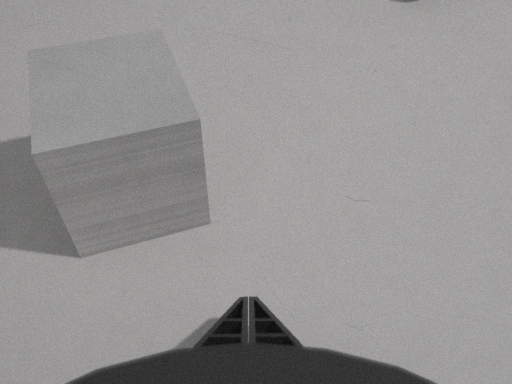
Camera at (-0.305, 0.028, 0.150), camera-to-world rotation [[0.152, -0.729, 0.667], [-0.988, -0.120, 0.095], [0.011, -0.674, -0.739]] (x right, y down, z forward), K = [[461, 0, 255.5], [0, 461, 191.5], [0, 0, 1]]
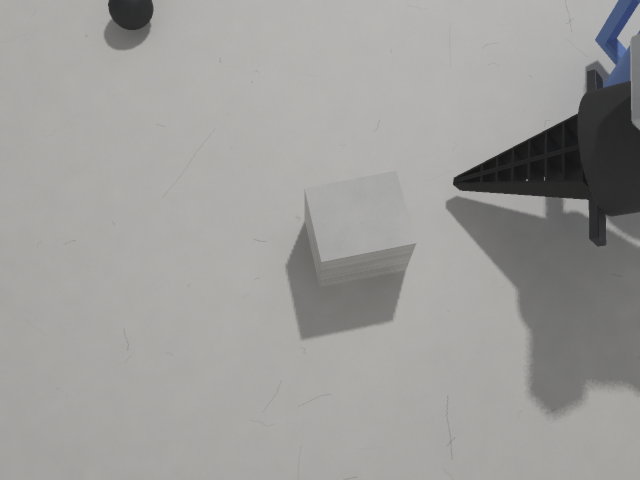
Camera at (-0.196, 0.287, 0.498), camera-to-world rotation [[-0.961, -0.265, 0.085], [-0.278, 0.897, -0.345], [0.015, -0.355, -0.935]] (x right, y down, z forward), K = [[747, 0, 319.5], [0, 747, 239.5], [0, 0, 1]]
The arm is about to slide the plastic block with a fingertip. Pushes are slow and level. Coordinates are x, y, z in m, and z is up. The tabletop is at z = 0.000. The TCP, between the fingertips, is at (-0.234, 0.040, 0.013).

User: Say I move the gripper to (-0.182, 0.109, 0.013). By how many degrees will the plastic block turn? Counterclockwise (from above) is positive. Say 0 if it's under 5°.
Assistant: -22

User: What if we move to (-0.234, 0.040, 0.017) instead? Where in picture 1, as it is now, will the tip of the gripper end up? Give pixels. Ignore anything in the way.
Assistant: (248, 305)

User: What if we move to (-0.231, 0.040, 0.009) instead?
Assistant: (250, 309)

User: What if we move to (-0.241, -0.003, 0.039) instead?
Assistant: (402, 311)

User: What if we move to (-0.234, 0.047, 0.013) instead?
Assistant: (226, 308)
